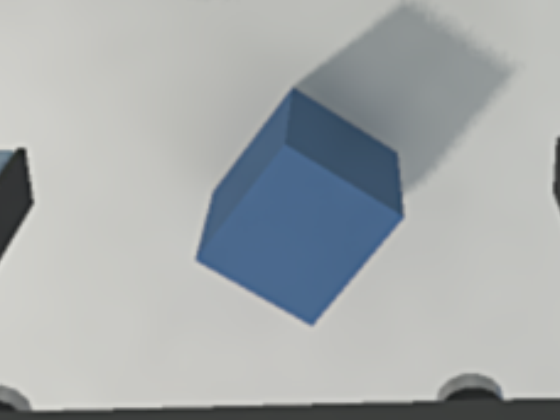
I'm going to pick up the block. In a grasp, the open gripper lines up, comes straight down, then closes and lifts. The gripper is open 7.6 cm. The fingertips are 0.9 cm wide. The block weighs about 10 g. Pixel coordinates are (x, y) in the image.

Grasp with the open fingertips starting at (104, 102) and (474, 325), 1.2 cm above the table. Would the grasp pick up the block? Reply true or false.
true
